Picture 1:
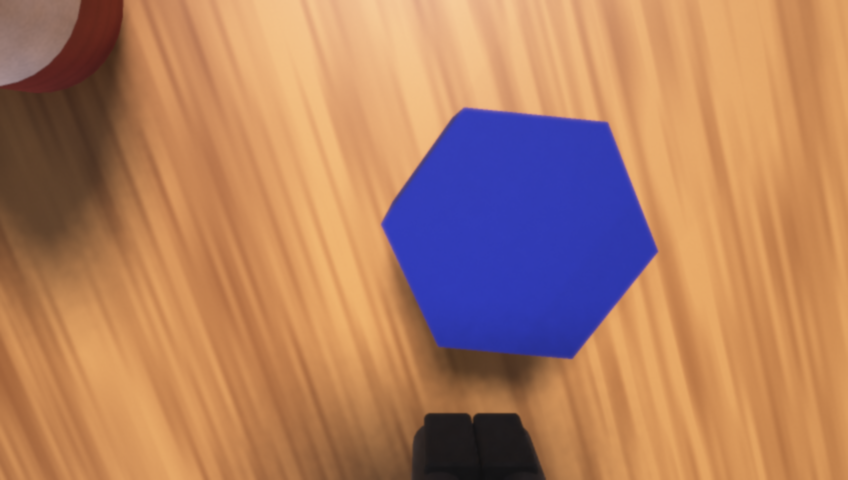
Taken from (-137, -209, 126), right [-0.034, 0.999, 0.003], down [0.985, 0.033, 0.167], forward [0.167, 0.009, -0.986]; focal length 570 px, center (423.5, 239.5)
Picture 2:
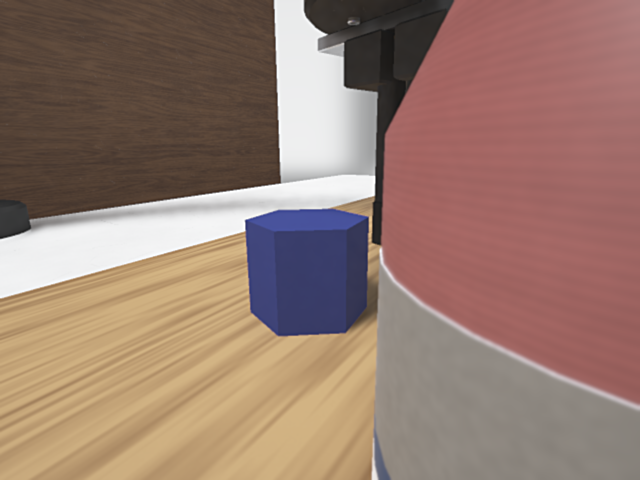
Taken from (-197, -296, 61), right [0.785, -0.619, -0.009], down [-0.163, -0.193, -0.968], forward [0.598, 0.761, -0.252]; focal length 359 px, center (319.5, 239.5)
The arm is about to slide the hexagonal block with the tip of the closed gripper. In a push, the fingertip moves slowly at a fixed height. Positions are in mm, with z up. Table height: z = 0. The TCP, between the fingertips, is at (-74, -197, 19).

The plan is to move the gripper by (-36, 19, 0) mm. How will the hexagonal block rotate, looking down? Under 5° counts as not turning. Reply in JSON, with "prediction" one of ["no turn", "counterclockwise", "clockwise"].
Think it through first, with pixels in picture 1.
The push goes from (471, 459) to (576, 291).
In picture 1, it goes mostly up.
The center of mass is at (504, 222).
The push's line passes right of the center of mass.
Pushing up, right of the center of mass, turns it counterclockwise.
Answer: {"prediction": "counterclockwise"}
